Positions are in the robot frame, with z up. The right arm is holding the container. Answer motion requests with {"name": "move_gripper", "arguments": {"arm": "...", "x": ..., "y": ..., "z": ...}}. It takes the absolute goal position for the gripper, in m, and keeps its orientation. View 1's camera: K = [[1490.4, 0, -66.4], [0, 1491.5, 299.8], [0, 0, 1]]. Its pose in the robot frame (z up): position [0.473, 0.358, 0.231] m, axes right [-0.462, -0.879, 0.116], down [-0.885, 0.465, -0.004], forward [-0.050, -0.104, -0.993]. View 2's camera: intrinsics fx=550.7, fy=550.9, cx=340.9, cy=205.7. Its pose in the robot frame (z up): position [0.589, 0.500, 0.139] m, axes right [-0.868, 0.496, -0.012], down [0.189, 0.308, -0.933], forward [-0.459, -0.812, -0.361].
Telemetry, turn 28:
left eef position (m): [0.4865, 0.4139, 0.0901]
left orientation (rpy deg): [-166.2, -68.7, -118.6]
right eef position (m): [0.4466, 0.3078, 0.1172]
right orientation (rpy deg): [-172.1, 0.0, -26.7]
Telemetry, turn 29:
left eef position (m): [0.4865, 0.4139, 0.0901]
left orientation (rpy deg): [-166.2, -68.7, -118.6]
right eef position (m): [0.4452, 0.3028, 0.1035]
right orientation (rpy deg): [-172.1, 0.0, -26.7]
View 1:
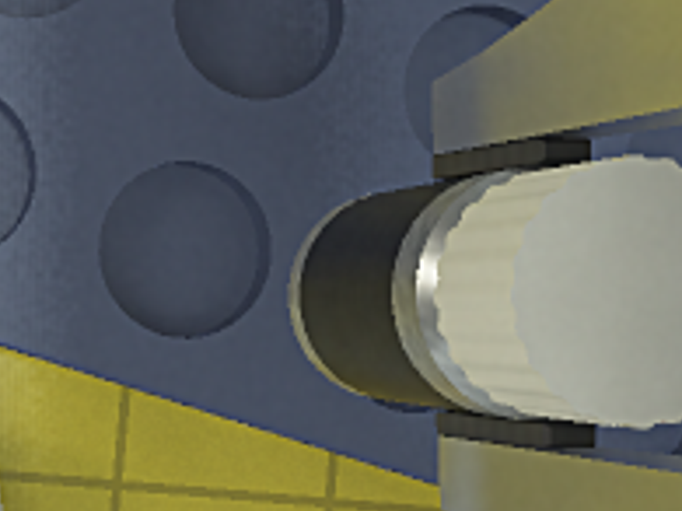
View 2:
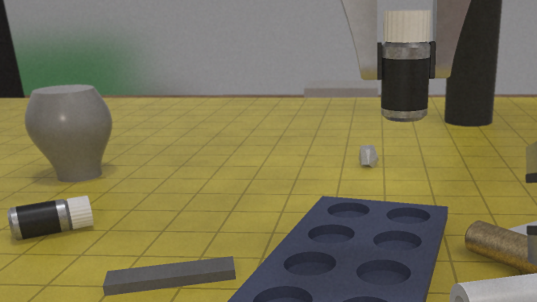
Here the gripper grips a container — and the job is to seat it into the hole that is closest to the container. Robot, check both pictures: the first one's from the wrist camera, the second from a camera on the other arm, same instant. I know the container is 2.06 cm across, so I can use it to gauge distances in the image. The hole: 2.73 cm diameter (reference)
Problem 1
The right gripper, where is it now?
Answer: [0.4452, 0.3028, 0.1035]
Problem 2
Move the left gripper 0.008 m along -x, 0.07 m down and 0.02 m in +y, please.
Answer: {"name": "move_gripper", "arguments": {"arm": "left", "x": 0.4785, "y": 0.4339, "z": 0.0201}}
